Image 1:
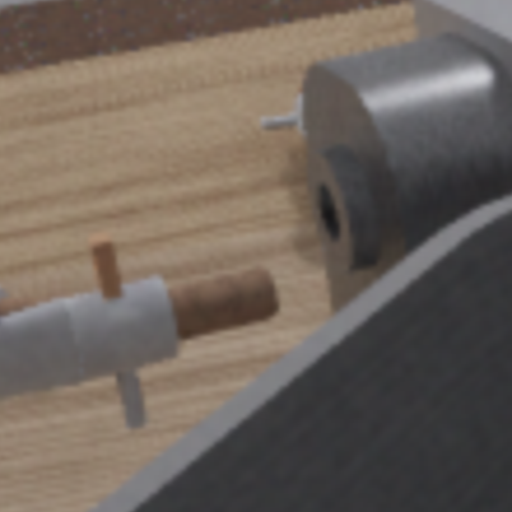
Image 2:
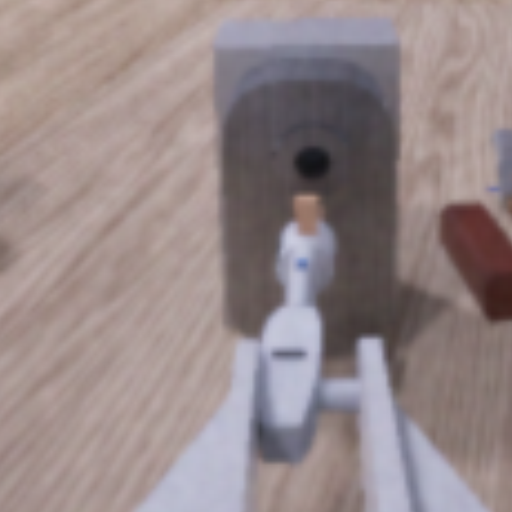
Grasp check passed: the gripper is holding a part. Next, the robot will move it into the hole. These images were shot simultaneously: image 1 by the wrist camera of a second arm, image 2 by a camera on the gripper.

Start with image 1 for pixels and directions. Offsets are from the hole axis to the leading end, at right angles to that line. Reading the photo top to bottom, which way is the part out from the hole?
Toward the bottom
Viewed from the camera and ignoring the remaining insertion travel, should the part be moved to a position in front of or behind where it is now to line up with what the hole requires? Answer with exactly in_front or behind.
in_front
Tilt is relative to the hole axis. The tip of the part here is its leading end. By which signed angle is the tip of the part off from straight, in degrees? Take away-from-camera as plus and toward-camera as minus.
-3°
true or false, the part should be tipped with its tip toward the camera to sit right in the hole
false
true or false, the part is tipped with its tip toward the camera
true
